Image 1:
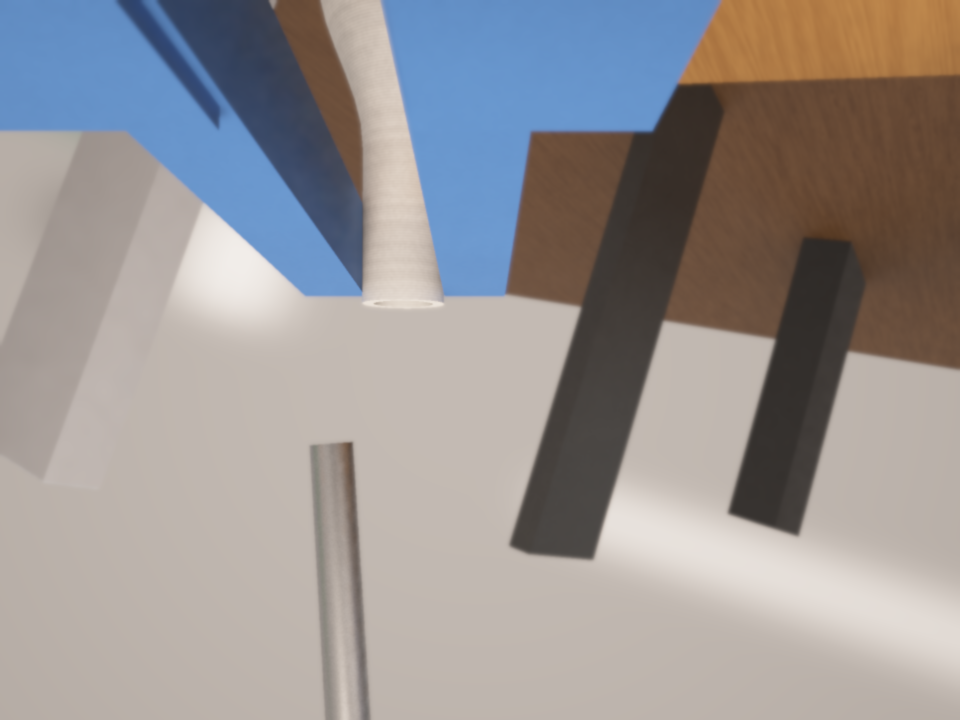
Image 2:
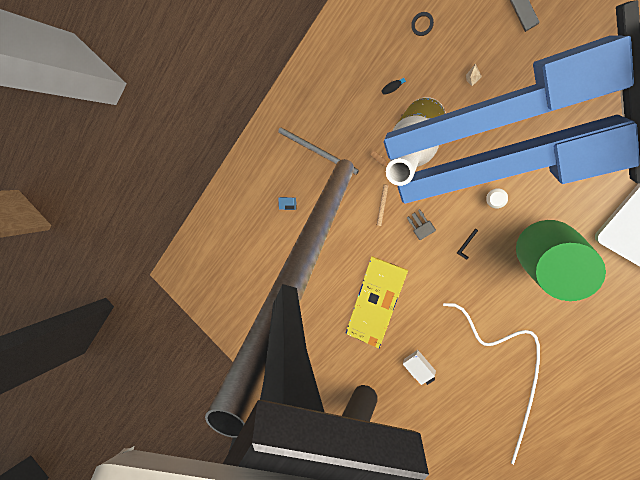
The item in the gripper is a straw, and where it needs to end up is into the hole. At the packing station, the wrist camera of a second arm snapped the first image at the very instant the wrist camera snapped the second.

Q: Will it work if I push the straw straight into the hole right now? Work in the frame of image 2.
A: Not yet. Tilt the straw's tail end 6° to the left and 3° toward the top of the picture, pivoting on its tip. Shift the straw 25.4 mm to the right and 9.5 mm toward the bottom of the picture. Then guide it straight in.
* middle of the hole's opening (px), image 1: (403, 303)
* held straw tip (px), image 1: (331, 443)
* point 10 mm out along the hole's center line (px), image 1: (403, 353)
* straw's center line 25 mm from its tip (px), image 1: (338, 555)
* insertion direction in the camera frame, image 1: [0.00, -1.00, 0.03]
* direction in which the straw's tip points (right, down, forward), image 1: [-0.08, -0.99, 0.10]
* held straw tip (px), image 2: (344, 168)
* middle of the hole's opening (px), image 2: (399, 172)
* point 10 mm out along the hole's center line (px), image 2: (396, 178)
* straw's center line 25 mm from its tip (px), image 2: (335, 187)
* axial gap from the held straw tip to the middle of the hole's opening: 29.5 mm
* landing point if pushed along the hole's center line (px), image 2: (358, 152)
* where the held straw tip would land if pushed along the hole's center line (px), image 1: (332, 313)
